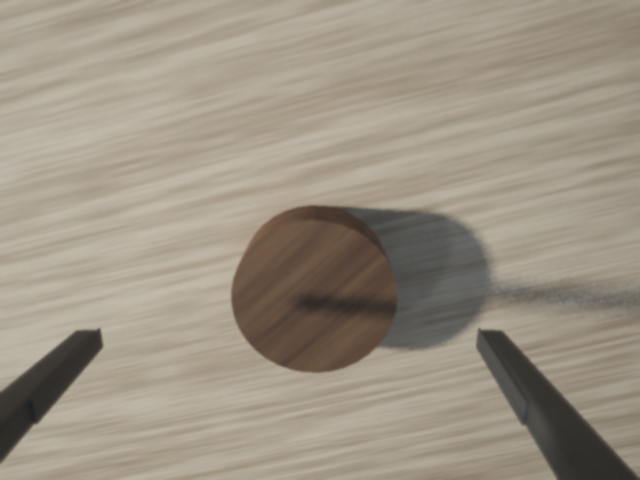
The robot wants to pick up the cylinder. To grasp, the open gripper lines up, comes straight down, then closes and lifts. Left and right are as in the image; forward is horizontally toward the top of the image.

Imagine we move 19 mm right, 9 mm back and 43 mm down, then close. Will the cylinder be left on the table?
No

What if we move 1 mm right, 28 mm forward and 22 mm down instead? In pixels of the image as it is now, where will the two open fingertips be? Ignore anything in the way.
(125, 218) and (466, 218)

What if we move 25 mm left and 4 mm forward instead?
(10, 323) and (386, 323)

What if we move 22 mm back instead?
(112, 403) and (469, 403)

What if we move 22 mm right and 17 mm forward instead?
(175, 282) and (565, 281)

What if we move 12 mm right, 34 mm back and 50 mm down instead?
(198, 349) and (459, 350)

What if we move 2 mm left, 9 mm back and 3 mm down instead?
(105, 360) and (464, 361)

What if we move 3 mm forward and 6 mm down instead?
(110, 316) and (471, 316)

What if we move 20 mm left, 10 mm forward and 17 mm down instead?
(56, 280) and (397, 280)
